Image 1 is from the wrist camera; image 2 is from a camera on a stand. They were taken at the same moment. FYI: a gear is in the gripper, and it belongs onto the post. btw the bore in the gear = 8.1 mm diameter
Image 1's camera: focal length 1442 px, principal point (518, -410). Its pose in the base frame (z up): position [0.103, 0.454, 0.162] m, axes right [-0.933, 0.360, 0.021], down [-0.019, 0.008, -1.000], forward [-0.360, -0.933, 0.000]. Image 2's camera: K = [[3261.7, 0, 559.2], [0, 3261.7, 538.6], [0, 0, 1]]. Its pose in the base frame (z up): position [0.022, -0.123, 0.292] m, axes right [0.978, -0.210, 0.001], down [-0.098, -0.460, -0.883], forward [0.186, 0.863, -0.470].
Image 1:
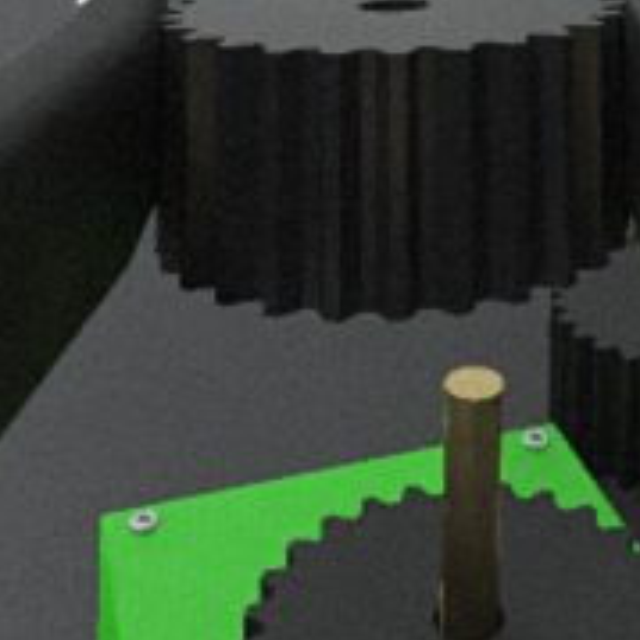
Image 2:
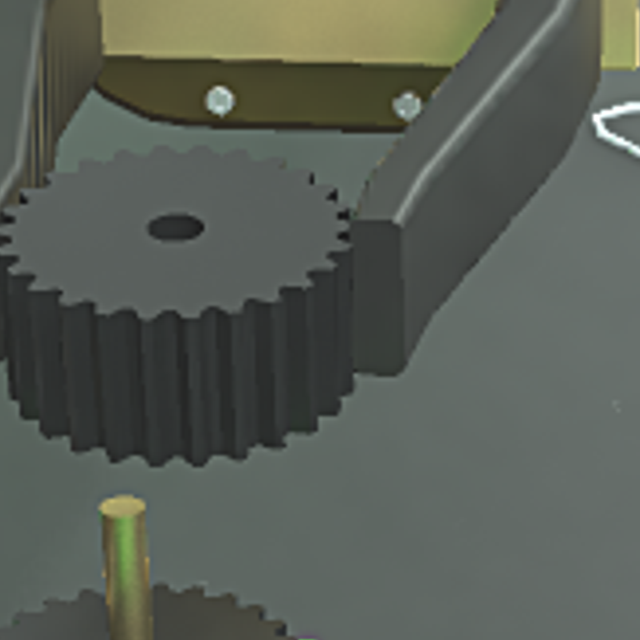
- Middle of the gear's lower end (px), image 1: (395, 230)
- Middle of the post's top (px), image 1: (474, 382)
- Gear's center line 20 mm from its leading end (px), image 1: (394, 40)
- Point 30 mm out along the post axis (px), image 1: (479, 115)
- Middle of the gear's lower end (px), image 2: (183, 372)
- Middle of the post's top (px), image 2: (122, 506)
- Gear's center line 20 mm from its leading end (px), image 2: (176, 251)
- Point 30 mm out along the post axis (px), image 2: (109, 318)
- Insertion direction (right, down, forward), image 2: [0.00, 0.88, 0.47]
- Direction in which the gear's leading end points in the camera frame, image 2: [-0.02, 0.82, 0.57]
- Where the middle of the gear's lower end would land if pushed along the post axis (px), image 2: (190, 493)
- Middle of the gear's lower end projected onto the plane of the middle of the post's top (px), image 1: (391, 410)

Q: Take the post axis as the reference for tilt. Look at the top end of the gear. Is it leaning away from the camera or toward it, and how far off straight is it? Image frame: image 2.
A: Toward the camera, 7 degrees

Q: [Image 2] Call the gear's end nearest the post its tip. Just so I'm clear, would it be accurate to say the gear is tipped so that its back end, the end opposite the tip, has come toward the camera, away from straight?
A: Yes

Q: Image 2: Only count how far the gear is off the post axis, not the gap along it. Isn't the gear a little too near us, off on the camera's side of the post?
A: No

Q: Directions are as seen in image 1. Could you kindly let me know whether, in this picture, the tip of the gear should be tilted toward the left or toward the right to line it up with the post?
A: The tip should be tilted toward the left.

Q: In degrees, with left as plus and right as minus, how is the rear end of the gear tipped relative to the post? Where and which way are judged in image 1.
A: +2°
